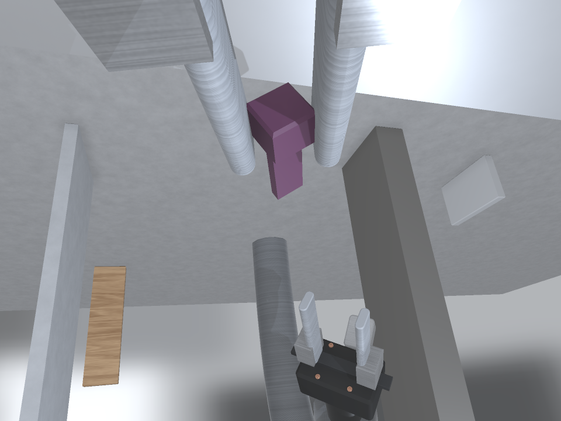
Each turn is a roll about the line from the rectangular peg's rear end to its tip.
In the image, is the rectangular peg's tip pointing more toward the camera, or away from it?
Away
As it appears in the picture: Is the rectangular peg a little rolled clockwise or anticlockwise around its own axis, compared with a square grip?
Anticlockwise
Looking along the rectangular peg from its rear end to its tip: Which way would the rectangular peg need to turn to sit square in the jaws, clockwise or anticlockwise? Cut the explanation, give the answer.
Clockwise
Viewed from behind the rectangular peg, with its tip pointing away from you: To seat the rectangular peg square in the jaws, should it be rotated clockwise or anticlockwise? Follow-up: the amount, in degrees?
Clockwise, 29°
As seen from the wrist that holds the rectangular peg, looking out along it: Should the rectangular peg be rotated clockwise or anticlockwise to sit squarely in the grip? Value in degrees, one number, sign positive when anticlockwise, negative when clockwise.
-29
